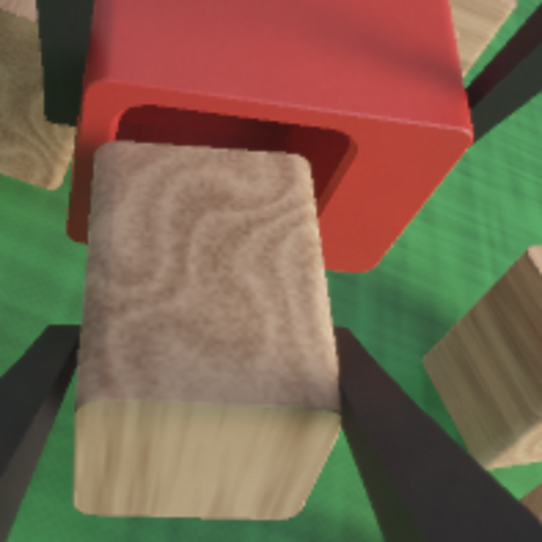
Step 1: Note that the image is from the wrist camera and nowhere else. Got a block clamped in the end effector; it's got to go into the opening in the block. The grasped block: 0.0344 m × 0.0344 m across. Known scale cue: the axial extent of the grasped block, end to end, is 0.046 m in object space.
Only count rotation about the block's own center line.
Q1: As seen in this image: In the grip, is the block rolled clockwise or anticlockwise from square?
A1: clockwise

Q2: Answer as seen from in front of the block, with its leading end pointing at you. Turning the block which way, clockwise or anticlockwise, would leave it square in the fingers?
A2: clockwise
